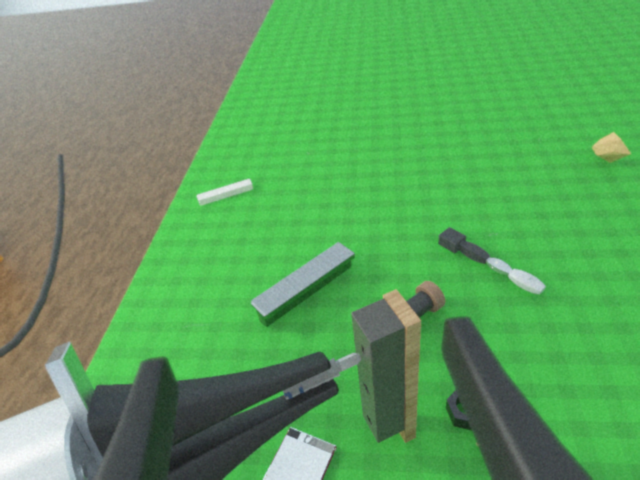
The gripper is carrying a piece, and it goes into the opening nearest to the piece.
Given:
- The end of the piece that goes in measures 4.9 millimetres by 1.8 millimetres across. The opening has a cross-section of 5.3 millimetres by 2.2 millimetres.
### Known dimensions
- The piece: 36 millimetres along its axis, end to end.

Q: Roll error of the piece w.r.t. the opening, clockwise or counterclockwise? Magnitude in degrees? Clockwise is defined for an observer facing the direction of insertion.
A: Unclear from this view: probably between 3.0 deg counterclockwise and 44.0 deg counterclockwise. A closer look or another angle would help.
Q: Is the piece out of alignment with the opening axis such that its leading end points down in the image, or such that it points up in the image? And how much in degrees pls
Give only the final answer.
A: 0.0 deg
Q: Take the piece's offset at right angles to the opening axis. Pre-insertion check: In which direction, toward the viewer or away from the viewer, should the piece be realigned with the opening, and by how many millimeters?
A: Toward the viewer, 8.4 mm
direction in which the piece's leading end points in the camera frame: [0.91, -0.35, 0.22]
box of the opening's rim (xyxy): [361, 344, 364, 355]
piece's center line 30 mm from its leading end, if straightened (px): (296, 385)
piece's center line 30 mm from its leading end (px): (296, 385)
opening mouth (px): (362, 349)
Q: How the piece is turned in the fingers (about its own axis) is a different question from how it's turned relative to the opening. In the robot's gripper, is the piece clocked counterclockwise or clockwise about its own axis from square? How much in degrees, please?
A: Can't tell exactly from this view: somewhere between 23.0 deg clockwise and 17.0 deg counterclockwise. A closer look or another angle would help.
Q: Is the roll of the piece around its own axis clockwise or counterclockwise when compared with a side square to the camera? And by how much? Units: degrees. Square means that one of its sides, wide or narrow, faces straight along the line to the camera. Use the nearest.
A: Can't tell exactly from this view: somewhere between 47.0 deg clockwise and 6.0 deg clockwise. A closer look or another angle would help.
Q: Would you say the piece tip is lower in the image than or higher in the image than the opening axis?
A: lower
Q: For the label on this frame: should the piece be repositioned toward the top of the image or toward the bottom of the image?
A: Top
